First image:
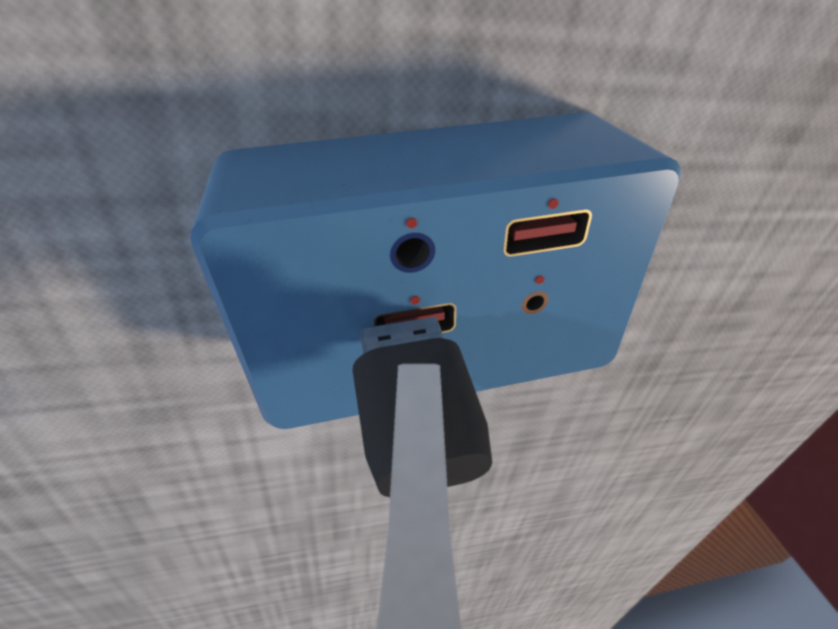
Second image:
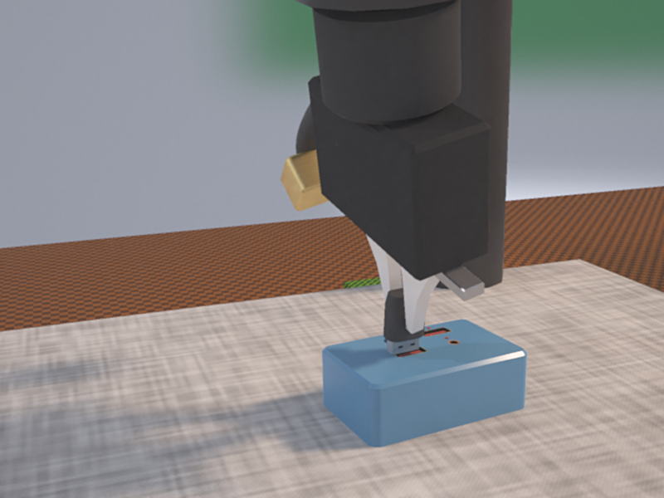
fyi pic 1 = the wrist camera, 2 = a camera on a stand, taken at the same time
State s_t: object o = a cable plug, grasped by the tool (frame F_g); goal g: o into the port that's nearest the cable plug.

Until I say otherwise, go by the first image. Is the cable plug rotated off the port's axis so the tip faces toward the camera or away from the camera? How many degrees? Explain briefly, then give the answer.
Tip at (399, 332)
10 mm back along its center line: (408, 370)
If it were straight, that would be at (408, 366)
The difference has a component of 3.4 px away from the camera
At about 3.51 px/mm, that's 3.4 / 3.51 = 1.0 mm
Its rear end leans asin(1.0 / 10) = 6° that way, so its tip points toward the camera
Answer: toward, 6 degrees
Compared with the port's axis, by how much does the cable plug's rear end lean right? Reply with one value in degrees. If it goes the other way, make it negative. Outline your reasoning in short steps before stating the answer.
Tip at (399, 332)
10 mm back along its center line: (408, 370)
If it were straight, that would be at (408, 366)
The difference has a component of 1.2 px left
At about 5.18 px/mm, that's 1.2 / 5.18 = 0.2 mm
Its rear end leans asin(0.2 / 10) = 1° that way, so its tip points right
Answer: -1
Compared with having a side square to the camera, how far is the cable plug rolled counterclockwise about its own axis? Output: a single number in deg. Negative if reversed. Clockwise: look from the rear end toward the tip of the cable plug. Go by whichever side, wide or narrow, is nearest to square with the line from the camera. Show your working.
Across its tip, its midline runs from (360, 339) to (436, 326)
Square to the camera, that would run from (361, 342) to (436, 322)
So it's rolled about 7° clockwise
Answer: -7
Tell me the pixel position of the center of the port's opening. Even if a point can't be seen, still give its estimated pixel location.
(416, 323)
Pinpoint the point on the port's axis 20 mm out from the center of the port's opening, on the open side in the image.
(439, 394)
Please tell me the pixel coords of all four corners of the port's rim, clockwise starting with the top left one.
(375, 316), (454, 303), (453, 329), (378, 342)
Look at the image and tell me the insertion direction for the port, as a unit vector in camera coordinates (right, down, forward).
[-0.22, -0.63, 0.75]
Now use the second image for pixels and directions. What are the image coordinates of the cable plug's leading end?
(402, 349)
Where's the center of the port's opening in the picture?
(409, 351)
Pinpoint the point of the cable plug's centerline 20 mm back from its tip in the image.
(404, 313)
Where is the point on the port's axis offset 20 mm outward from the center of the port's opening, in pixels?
(409, 314)
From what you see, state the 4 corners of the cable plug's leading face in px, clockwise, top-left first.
(385, 349), (412, 343), (419, 349), (392, 355)
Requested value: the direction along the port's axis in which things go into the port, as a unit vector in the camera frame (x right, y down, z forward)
[0.02, 0.97, 0.25]
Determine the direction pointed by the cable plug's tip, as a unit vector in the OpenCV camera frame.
[-0.02, 0.94, 0.34]
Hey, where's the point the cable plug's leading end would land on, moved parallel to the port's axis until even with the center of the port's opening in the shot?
(402, 353)
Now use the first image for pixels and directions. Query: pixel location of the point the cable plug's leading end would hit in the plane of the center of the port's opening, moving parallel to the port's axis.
(397, 326)
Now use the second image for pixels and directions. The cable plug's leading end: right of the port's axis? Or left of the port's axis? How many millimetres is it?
left, 3.5 mm
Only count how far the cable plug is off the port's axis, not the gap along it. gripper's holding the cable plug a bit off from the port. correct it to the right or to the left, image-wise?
to the right
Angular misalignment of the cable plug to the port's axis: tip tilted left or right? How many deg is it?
left, 3 degrees
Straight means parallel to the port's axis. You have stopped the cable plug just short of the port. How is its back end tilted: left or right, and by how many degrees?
Right, 3°
